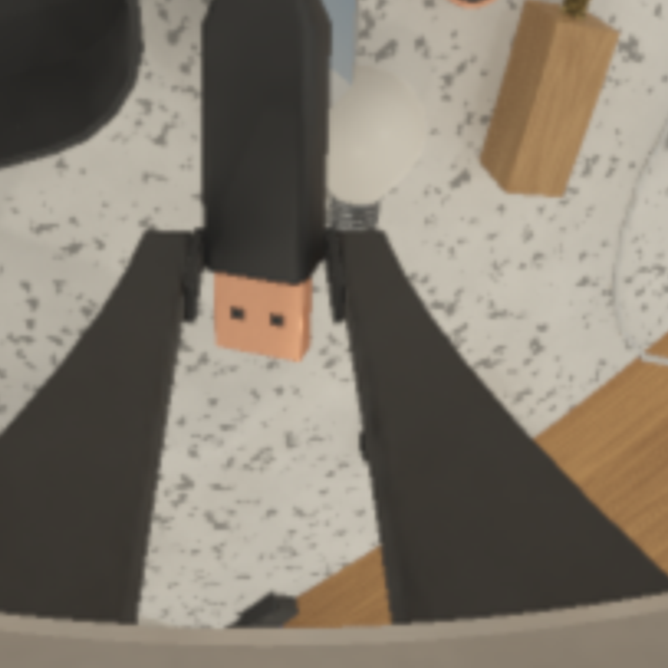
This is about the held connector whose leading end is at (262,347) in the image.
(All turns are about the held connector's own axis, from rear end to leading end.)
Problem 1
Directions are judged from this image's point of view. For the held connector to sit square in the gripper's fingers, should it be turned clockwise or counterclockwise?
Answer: counterclockwise
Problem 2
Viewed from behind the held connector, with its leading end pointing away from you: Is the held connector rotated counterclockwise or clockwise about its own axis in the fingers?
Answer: clockwise
